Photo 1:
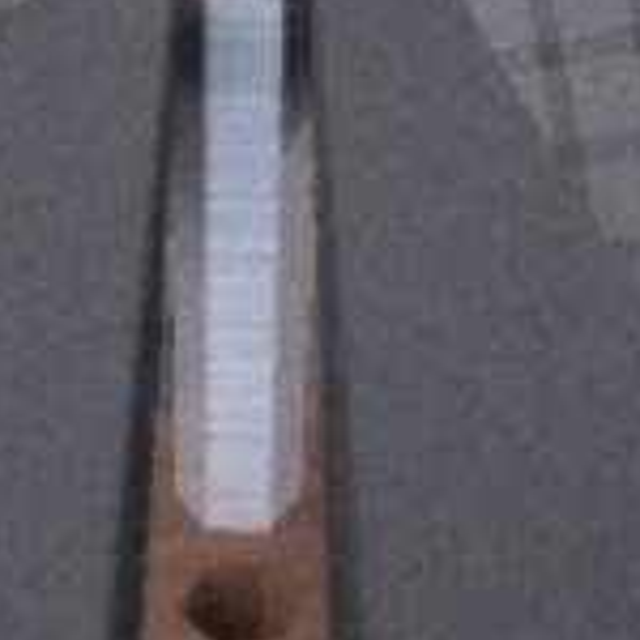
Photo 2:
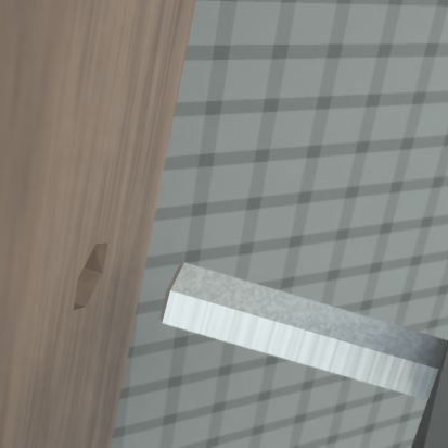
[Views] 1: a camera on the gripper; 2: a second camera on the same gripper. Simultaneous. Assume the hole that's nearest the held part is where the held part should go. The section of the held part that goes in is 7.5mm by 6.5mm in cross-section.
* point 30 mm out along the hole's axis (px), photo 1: [246, 223]
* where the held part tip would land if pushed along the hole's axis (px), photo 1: [237, 593]
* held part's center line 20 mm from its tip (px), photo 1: [241, 236]
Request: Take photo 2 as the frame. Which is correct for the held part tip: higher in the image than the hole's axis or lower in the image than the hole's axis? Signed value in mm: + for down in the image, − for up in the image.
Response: -0.7
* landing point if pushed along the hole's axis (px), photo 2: [95, 270]
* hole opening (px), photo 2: [90, 275]
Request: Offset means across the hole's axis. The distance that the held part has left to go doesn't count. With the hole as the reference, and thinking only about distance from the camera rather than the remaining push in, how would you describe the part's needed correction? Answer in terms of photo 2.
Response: Closer to the camera
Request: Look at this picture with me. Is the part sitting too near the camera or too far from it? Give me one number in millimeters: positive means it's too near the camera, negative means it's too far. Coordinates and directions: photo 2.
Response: -0.8 mm
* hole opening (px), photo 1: [241, 604]
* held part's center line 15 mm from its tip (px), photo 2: [307, 332]
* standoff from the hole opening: 8.3 mm
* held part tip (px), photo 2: [172, 292]
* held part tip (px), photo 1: [238, 499]
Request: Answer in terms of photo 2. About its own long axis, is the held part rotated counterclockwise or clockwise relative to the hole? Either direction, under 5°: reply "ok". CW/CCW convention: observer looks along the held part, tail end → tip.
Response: clockwise
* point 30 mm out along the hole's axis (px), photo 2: [365, 356]
